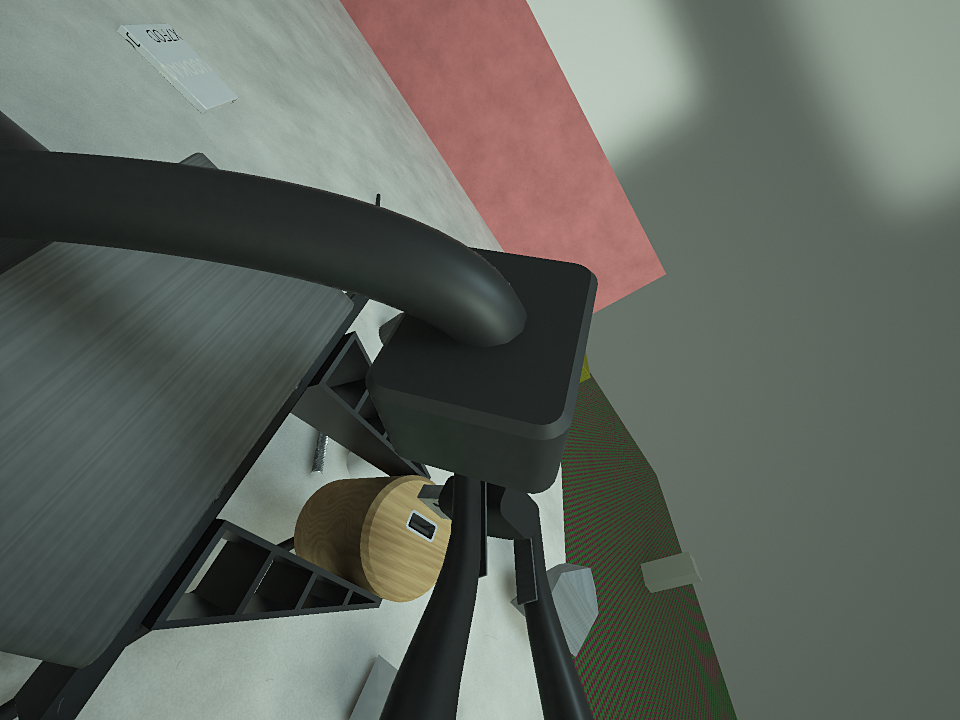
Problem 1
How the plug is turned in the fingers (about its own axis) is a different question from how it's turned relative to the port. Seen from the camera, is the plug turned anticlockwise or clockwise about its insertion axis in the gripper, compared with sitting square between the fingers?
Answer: Clockwise
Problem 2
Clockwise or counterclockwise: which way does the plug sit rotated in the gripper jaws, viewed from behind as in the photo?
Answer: Clockwise
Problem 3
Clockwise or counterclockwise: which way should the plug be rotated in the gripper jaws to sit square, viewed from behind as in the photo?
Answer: Counterclockwise
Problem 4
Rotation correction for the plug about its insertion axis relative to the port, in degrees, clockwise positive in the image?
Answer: -5.1
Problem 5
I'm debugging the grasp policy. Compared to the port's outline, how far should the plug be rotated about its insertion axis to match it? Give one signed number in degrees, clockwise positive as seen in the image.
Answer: -5.1°
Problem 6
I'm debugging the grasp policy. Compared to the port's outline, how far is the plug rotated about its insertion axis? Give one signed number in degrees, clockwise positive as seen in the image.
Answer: 5.1°
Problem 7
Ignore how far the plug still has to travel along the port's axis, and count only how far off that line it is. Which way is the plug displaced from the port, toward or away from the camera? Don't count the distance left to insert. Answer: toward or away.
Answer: toward
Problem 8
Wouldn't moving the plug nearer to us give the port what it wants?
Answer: No
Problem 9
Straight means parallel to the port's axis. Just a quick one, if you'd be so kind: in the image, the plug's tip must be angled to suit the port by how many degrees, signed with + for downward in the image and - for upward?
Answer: +3.2°
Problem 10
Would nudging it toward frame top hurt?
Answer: Yes
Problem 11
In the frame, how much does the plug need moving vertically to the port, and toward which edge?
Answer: 7.8 mm, toward the bottom edge
